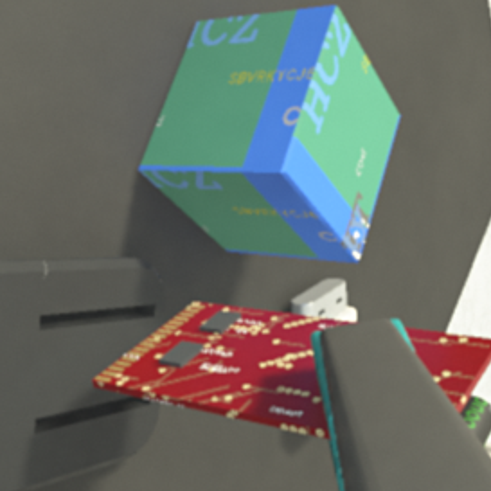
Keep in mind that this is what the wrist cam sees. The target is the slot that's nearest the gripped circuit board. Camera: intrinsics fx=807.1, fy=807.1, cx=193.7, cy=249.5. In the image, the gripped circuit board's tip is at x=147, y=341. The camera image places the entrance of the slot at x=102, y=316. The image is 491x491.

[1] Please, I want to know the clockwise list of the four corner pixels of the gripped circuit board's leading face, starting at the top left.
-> x=91, y=379, x=194, y=301, x=195, y=308, x=93, y=387
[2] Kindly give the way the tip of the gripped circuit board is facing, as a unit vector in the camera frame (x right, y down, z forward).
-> [-0.80, -0.06, 0.60]
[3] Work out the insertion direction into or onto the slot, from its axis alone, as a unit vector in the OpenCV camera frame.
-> [-0.80, -0.08, 0.60]
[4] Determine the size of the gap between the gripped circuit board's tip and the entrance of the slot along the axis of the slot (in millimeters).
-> 13.3 mm
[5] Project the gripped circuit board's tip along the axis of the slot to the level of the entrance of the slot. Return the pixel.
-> x=101, y=332
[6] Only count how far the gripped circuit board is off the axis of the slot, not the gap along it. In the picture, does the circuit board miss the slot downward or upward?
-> It misses downward in the picture.
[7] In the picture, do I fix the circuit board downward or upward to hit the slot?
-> Fix it upward in the picture.
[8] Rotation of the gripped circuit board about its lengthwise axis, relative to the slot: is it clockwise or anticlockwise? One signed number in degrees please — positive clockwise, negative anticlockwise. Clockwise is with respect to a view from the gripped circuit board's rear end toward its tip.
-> -22
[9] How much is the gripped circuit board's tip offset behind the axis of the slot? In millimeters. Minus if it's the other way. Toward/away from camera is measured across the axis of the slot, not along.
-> 0.8
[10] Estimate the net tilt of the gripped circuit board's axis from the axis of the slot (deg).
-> 1°
